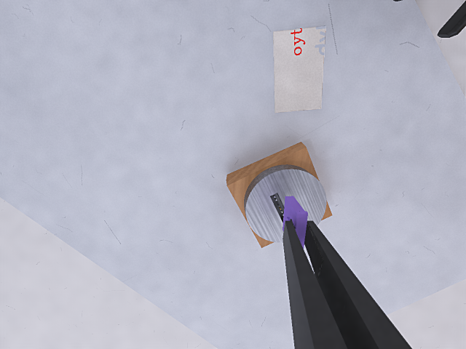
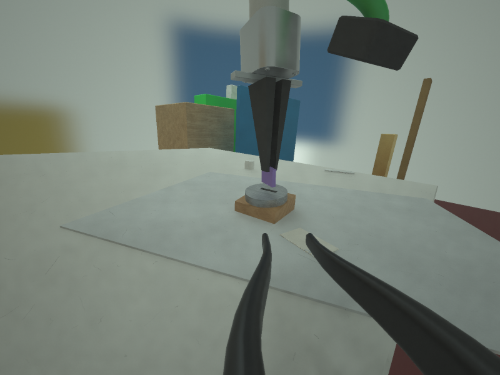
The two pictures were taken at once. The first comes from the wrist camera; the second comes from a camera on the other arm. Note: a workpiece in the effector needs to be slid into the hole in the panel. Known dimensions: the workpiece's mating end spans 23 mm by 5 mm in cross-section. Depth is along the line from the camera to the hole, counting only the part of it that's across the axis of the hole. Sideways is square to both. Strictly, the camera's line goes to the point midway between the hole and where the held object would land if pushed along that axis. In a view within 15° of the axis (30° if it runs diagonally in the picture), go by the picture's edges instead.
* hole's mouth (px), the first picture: [280, 208]
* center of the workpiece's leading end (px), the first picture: [287, 213]
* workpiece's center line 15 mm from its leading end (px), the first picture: [296, 226]
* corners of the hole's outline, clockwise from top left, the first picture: [269, 196], [277, 192], [290, 220], [283, 224]
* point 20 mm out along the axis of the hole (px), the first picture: [290, 225]
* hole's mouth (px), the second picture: [268, 190]
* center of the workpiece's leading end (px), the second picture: [268, 184]
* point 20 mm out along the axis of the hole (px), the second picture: [268, 175]
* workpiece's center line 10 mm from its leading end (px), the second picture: [268, 176]
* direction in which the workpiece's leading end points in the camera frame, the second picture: [0.03, 0.92, 0.39]
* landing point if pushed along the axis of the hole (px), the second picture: [268, 190]
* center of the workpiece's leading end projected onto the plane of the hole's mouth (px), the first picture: [283, 206]
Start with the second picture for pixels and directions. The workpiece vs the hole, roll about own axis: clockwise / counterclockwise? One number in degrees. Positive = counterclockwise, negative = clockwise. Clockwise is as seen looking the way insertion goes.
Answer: -26
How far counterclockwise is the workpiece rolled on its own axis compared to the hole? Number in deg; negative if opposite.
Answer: -26
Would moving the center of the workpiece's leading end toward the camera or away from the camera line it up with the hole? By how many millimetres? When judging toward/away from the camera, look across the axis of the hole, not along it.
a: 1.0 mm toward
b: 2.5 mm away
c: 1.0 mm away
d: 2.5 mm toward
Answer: b
